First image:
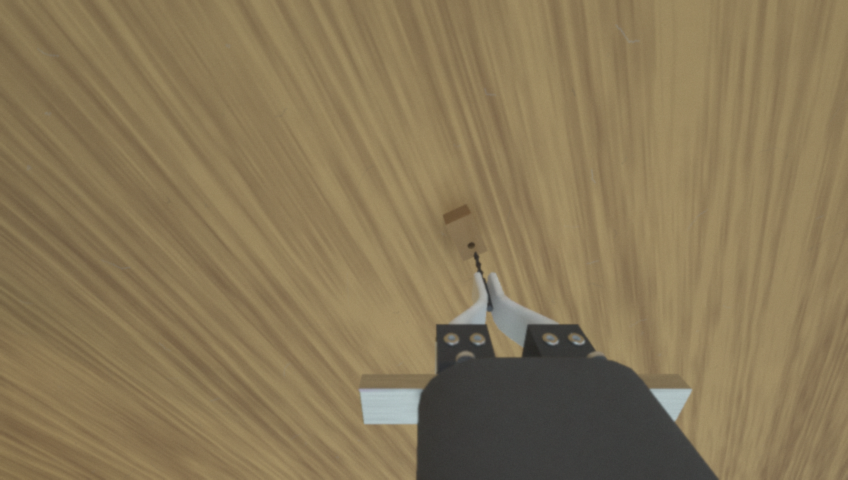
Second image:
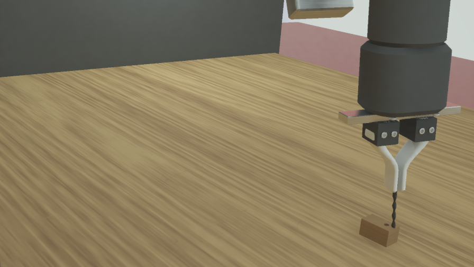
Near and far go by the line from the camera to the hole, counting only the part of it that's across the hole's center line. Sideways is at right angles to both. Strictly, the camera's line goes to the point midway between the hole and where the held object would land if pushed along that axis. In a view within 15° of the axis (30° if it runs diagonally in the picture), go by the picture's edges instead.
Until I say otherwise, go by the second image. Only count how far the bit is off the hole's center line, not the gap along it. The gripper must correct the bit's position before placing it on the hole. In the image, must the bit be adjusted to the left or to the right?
To the left
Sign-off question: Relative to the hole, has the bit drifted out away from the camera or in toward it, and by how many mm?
In toward the camera, 2.6 mm
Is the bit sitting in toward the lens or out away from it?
in
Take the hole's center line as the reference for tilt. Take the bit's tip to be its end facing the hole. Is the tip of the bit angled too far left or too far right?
Too far right
